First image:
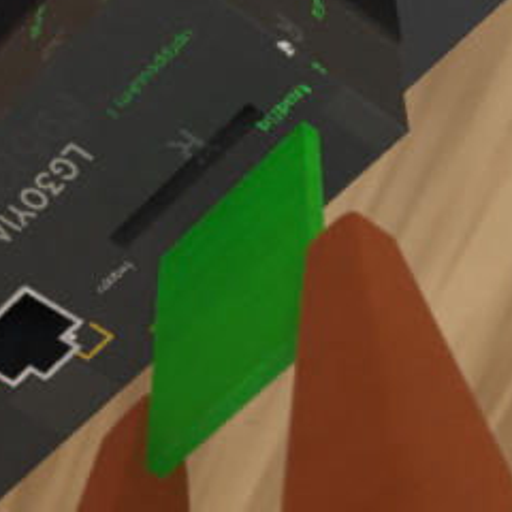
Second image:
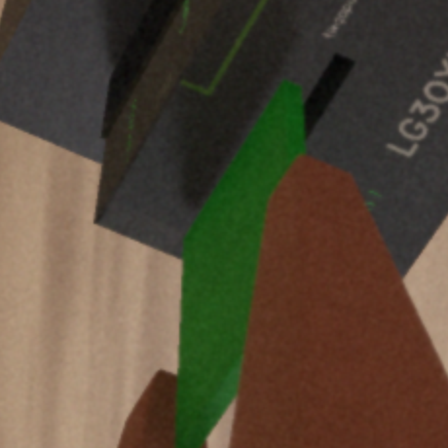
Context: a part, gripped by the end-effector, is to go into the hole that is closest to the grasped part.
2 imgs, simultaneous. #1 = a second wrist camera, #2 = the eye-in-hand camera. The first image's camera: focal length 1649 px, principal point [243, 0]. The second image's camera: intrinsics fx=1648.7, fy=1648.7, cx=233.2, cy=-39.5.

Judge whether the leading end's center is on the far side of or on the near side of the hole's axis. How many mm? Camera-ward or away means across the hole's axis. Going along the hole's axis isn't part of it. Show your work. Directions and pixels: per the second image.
The second image: leading end at [240, 163], hole at [292, 142]
The first image: leading end at [237, 195], hole at [184, 178]
Let g be the gap along the axis, d the offset away from the second image's camera, and s the offset to the right in the second image
s ≈ -5.7 mm
In the second image it looks 2.2 mm out along the axis: 0.55 g + 0.83 d + 0.02 s = 2.2
In the first image it looks 1.7 mm out along the axis: 0.61 g - 0.78 d - 0.12 s = 1.7
Solving: g = 2.8 mm, d = 0.9 mm
So: far side, 0.9 mm

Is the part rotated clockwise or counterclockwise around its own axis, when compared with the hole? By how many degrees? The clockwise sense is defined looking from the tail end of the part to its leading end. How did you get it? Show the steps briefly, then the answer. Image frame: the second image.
Across its leading end, its midline runs from [232, 160] to [249, 167]
Matched to the hole, that would run from [232, 160] to [249, 167]
So it's rolled about 0°
So: 0°

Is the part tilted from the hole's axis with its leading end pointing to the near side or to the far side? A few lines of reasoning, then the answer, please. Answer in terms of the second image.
Leading end at [240, 163]
30 mm back along its center line: [241, 355]
If it were straight, that would be at [238, 346]
The difference has a component of 9.3 px to the far side
At about 8.42 px/mm, that's 9.3 / 8.42 = 1.1 mm
Its tail end leans asin(1.1 / 30) = 2° that way, so its leading end points to the near side
So: near side

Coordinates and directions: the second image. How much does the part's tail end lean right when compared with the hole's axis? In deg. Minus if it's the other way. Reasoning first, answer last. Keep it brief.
Leading end at [240, 163]
30 mm back along its center line: [241, 355]
If it were straight, that would be at [238, 346]
The difference has a component of 3.4 px right
At about 10.77 px/mm, that's 3.4 / 10.77 = 0.3 mm
Its tail end leans asin(0.3 / 30) = 1° that way, so its leading end points left
So: 1

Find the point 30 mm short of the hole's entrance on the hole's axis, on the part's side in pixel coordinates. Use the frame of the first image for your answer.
[176, 373]

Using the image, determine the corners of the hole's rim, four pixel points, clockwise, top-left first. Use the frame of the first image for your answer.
[107, 238], [248, 102], [266, 115], [124, 249]

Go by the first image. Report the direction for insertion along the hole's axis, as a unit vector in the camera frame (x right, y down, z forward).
[0.00, -0.52, 0.85]

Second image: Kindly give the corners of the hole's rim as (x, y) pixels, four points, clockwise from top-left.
[335, 52], [356, 61], [251, 226], [231, 218]

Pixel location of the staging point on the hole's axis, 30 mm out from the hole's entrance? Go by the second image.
[298, 319]

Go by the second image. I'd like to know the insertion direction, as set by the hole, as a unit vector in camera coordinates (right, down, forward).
[0.01, -0.46, 0.89]

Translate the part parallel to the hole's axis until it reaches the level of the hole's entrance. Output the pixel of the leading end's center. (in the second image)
[240, 149]

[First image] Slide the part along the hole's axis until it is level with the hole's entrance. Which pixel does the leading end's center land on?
[237, 180]
